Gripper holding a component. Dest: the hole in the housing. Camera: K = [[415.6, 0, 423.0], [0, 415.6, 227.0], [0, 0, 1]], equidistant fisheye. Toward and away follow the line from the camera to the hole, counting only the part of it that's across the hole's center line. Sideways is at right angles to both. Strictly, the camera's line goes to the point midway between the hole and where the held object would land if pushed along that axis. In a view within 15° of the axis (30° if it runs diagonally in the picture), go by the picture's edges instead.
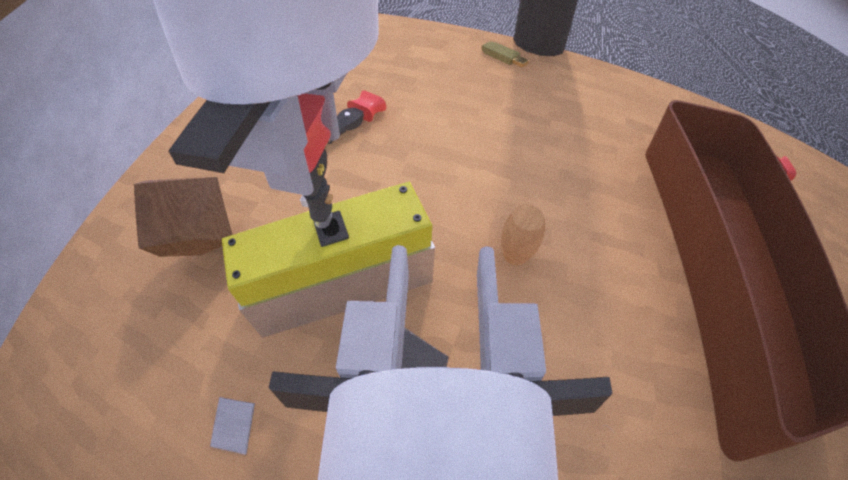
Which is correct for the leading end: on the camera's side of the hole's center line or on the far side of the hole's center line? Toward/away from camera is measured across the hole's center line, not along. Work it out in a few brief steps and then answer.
Leading end at (323,219), hole at (330,226)
Gap along the axis ≈ 1.9 mm
Pushed straight in, it lands at (324,222)
Its miss has a component of 6.0 px away from the camera
Scale that way ≈ 1.68 px/mm
Offset = 6.0 / 1.68 = 3.6 mm
=> Far side
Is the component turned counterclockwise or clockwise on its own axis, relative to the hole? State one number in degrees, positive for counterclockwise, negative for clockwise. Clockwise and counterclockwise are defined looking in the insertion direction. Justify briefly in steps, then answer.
Across its leading end, its midline runs from (317,218) to (330,221)
Matched to the hole, that would run from (316,221) to (330,217)
So it's rolled about 34° clockwise
=> -34
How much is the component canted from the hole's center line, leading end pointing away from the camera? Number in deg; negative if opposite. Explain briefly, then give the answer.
If it were straight, the component would be seen about 39° from end-on
It's seen about 36° from end-on
Its tail end leans 39 - 36 = 3° towards the camera, so its leading end points away from the camera
=> 3
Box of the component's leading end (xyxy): [315, 211, 331, 228]
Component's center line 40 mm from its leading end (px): (308,161)
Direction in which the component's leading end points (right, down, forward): [-0.04, 0.55, 0.83]
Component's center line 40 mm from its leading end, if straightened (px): (306,157)
